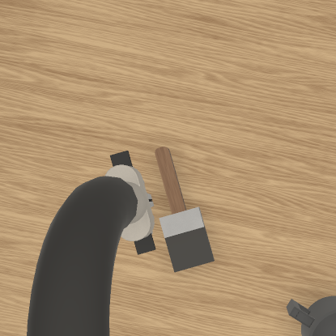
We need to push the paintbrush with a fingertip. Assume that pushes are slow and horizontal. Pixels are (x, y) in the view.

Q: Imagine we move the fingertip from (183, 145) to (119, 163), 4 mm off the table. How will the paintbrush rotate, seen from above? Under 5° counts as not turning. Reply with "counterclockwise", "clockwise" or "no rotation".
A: counterclockwise
